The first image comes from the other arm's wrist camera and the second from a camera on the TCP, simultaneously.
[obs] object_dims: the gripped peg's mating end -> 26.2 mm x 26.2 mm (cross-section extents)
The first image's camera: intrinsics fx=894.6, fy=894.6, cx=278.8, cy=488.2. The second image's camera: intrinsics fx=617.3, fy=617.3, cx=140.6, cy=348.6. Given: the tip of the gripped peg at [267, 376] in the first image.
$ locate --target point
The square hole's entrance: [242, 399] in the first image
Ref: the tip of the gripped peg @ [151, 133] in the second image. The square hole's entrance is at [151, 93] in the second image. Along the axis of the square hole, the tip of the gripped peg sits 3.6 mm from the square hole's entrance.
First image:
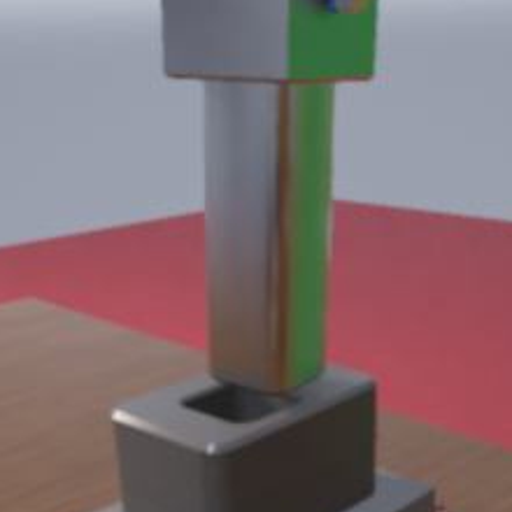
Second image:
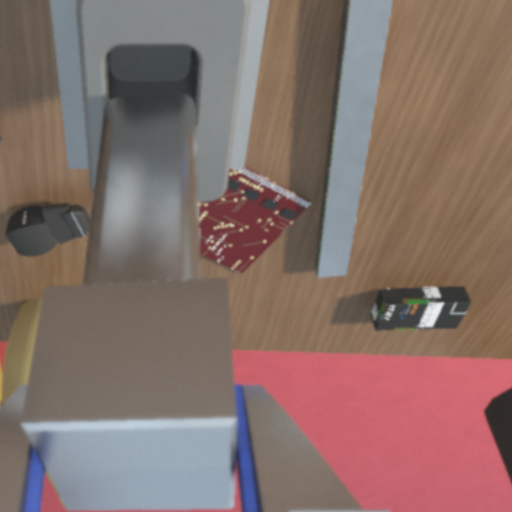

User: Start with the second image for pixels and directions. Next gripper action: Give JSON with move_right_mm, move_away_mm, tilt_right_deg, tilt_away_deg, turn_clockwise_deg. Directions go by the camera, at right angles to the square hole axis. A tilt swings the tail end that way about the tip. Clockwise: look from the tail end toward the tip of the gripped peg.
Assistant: {"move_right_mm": 0.0, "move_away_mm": -10.5, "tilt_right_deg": 2, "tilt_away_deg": -2, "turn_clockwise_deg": 6}

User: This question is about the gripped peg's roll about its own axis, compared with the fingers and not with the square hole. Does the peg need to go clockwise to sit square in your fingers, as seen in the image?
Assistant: Yes

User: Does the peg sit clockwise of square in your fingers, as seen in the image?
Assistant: No
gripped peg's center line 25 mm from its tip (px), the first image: [268, 288]
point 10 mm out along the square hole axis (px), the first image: [240, 364]
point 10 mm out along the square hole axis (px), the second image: [151, 112]
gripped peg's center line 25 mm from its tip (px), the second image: [149, 187]
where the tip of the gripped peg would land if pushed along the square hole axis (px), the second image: [151, 126]
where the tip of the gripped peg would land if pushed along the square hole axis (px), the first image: [267, 388]
